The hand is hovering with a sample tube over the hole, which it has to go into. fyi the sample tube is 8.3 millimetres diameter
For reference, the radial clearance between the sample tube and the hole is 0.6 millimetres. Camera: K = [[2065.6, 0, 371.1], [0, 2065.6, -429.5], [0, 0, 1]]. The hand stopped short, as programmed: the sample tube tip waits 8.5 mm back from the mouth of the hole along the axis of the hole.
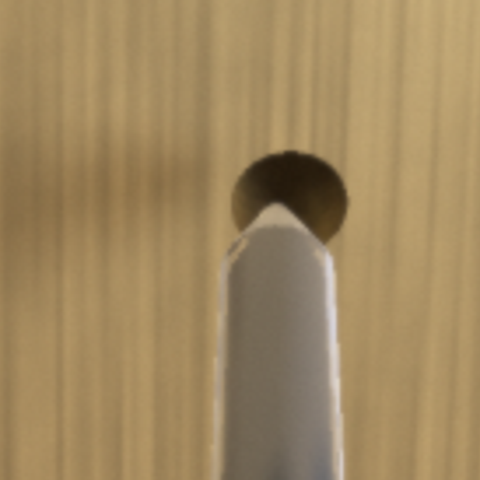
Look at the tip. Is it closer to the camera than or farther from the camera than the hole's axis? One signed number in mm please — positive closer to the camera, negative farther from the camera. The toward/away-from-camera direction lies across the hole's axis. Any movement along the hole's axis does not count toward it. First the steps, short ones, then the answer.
Tip at (276, 215), hole at (289, 203)
Gap along the axis ≈ 8.5 mm
Pushed straight in, it lands at (275, 157)
Its miss has a component of 47.0 px closer to the camera
Scale that way ≈ 11.11 px/mm
Offset = 47.0 / 11.11 = 4.2 mm
=> 4.2

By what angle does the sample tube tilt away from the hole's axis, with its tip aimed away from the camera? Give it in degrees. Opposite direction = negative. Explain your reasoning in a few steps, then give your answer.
Tip at (276, 215)
20 mm back along its center line: (277, 387)
If it were straight, that would be at (279, 381)
The difference has a component of 6.5 px farther from the camera
At about 12.99 px/mm, that's 6.5 / 12.99 = 0.5 mm
Its rear end leans asin(0.5 / 20) = 1° that way, so its tip points closer to the camera
=> -1

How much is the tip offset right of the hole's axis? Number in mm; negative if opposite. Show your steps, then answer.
Tip at (276, 215), hole at (289, 203)
Gap along the axis ≈ 8.5 mm
Pushed straight in, it lands at (275, 157)
Its miss has a component of 13.0 px left
Scale that way ≈ 12.44 px/mm
Offset = 13.0 / 12.44 = 1.0 mm
=> -1.0

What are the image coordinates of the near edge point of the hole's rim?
(288, 151)

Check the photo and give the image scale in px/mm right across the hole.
12.4

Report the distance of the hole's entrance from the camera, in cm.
17.5 cm

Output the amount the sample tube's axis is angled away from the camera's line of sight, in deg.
33 deg

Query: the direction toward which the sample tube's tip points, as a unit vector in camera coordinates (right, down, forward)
[-0.05, -0.27, 0.96]
